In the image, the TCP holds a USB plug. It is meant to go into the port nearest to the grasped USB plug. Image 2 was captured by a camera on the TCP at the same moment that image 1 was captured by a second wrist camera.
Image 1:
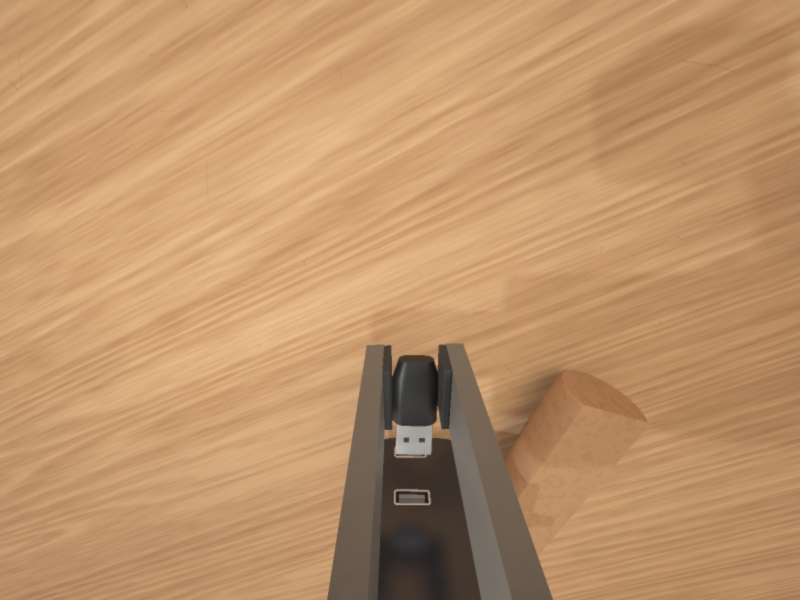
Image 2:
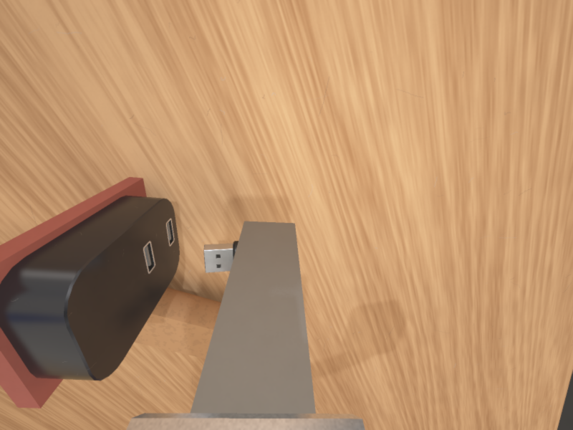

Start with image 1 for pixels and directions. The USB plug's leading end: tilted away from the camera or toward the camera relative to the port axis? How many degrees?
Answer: toward, 12°

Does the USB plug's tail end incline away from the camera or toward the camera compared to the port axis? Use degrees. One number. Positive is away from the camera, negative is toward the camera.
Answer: 12
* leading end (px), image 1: (413, 450)
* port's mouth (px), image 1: (412, 497)
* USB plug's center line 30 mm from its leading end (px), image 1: (415, 370)
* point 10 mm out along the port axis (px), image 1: (412, 478)
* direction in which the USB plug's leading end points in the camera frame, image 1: [-0.02, 0.98, 0.22]
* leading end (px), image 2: (204, 258)
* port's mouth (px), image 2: (149, 257)
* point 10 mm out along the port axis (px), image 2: (173, 258)
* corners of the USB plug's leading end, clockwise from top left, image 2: (204, 244), (206, 266), (205, 273), (203, 250)
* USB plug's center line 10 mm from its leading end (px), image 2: (228, 257)
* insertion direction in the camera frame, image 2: [-1.00, -0.07, -0.04]
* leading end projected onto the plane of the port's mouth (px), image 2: (150, 255)
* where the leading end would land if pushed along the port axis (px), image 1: (411, 494)

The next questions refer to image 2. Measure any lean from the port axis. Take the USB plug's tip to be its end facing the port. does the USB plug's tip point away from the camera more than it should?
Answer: no
